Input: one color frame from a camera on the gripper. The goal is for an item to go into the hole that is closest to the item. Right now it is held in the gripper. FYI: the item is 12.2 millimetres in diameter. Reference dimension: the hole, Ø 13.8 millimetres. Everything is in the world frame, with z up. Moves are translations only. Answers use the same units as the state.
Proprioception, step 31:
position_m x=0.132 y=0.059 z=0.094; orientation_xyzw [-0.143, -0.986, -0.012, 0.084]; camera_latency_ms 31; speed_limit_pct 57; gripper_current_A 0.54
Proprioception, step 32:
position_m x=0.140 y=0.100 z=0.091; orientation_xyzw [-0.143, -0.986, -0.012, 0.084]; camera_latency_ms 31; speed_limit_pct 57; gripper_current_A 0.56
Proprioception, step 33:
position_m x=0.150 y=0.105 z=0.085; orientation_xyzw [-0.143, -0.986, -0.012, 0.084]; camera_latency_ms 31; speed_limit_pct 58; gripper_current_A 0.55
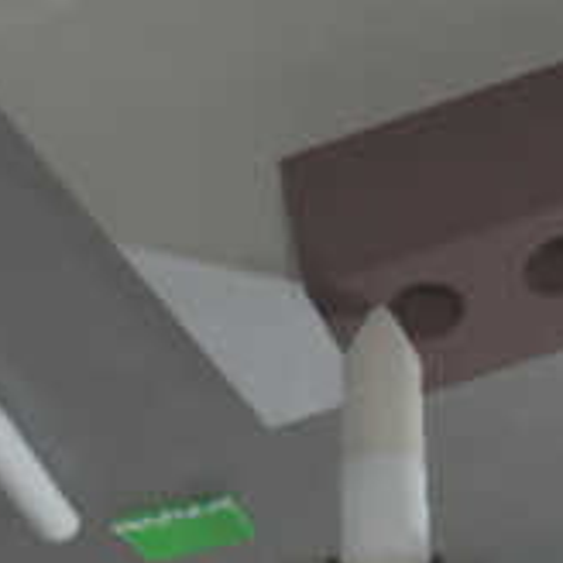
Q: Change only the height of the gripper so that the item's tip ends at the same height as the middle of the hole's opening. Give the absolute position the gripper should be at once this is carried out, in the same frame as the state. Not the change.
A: x=0.150 y=0.105 z=0.085
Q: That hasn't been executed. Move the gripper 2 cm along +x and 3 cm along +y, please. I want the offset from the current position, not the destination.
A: x=0.020 y=0.030 z=0.000
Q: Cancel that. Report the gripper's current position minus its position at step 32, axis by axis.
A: x=0.010 y=0.005 z=-0.006
